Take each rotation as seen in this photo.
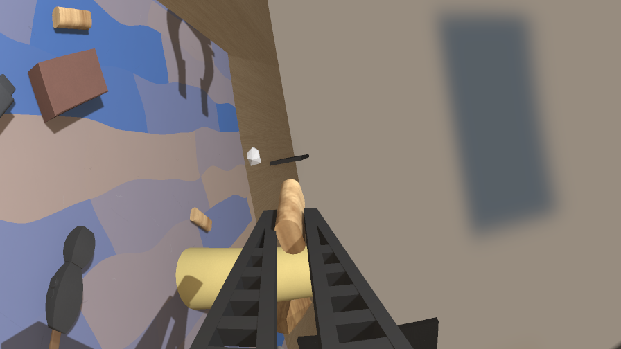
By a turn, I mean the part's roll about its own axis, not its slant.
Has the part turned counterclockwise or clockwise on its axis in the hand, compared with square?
Counterclockwise
